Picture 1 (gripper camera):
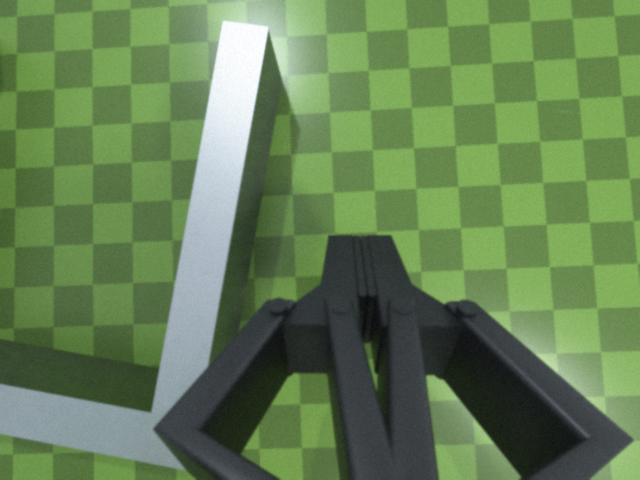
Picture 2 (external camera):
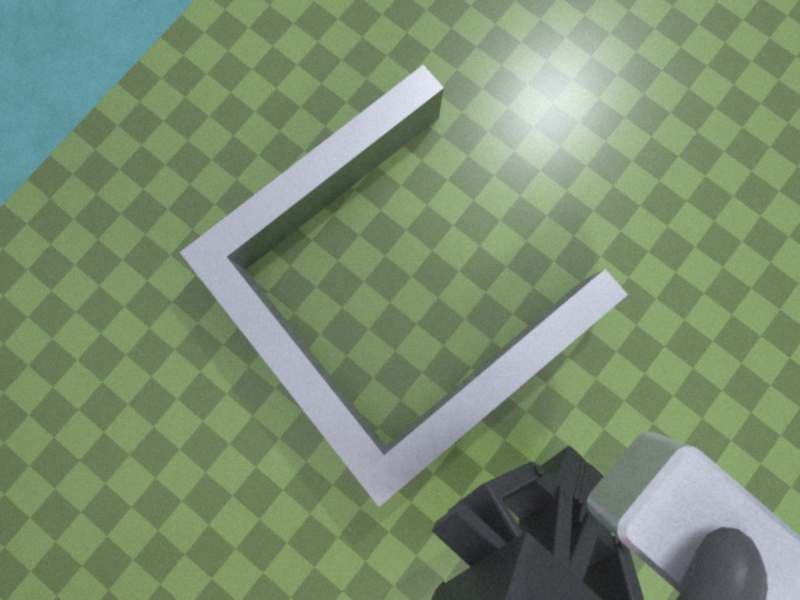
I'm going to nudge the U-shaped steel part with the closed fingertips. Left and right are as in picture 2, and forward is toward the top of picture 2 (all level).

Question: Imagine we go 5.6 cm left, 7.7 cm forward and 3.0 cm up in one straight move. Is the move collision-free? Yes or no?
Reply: Yes
